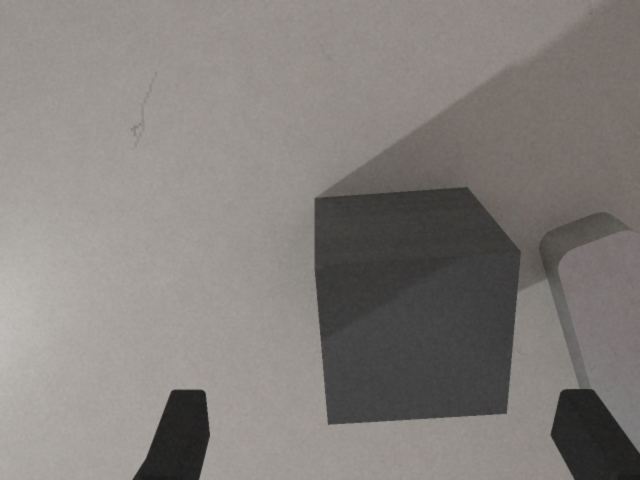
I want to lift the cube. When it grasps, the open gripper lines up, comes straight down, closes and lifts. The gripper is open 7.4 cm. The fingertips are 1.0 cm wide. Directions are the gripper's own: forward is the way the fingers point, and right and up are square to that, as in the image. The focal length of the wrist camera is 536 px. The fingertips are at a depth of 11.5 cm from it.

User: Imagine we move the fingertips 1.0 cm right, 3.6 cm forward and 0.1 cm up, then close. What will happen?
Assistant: It's held firmly, and lifts cleanly.

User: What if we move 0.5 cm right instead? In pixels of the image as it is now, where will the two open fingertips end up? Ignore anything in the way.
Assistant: (234, 413) and (579, 412)

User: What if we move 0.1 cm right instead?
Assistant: (214, 413) and (560, 412)

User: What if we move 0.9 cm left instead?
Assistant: (164, 413) and (510, 412)
